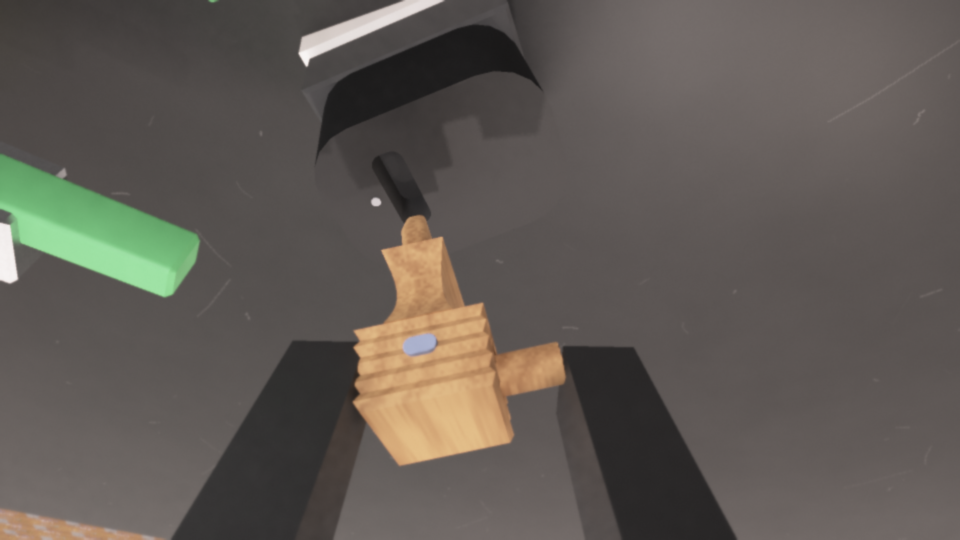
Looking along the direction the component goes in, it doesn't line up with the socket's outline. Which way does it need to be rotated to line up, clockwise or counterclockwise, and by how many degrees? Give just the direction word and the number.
counterclockwise 9
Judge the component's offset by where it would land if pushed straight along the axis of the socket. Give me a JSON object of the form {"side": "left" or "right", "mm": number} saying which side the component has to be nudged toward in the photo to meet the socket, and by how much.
{"side": "left", "mm": 3.1}
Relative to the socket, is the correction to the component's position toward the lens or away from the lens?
Toward the lens
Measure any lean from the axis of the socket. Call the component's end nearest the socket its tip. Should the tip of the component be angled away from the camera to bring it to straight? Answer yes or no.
yes
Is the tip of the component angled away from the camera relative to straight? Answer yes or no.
no
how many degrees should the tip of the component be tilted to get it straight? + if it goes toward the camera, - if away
-8°
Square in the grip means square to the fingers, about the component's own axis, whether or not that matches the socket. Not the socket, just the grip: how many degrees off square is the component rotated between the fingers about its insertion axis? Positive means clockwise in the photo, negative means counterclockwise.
-12°
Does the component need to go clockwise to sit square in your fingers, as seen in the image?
Yes
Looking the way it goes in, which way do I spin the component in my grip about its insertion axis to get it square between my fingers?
Clockwise
